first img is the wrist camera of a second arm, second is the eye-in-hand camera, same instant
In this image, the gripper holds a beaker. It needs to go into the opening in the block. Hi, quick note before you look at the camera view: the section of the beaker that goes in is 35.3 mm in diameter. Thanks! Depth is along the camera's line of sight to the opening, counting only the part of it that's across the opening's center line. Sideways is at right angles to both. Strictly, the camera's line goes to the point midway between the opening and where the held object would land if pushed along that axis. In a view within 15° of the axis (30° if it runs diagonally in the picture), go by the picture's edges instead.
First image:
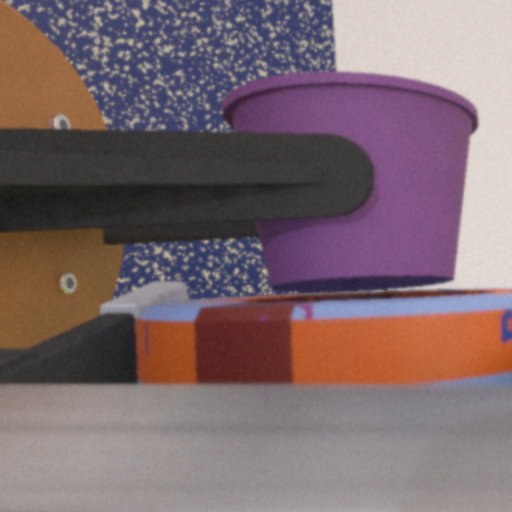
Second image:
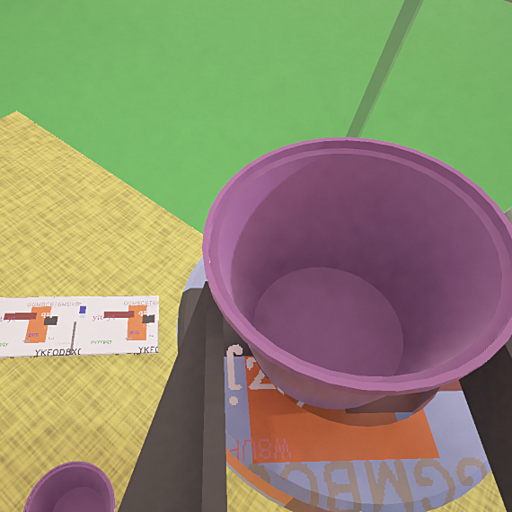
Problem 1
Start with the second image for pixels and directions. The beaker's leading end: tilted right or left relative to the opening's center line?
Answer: Right
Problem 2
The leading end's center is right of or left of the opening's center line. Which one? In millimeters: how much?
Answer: Left, 2.8 mm
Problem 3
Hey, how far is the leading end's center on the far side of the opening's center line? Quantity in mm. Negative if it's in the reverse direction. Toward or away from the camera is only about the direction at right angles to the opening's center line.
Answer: -5.5
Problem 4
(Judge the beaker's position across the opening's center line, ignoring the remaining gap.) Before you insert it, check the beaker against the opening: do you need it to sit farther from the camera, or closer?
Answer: Farther
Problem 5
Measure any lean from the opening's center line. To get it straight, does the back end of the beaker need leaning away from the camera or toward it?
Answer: Away from the camera
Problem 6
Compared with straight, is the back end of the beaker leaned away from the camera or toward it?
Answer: Toward the camera
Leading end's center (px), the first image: (366, 284)
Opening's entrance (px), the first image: (374, 295)
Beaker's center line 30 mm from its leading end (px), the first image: (359, 141)
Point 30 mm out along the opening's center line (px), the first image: (370, 143)
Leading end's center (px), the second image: (325, 329)
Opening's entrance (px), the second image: (343, 322)
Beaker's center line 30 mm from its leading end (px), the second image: (347, 255)
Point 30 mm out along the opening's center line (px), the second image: (384, 243)
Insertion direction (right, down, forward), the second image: [0.00, 0.62, 0.78]
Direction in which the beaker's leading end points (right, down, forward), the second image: [0.09, 0.59, 0.80]
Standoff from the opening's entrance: 2.2 mm
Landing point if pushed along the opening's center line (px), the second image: (323, 334)
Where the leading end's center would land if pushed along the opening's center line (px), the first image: (366, 294)
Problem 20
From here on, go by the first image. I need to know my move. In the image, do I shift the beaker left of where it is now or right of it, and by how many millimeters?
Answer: Right of it, 1.6 mm
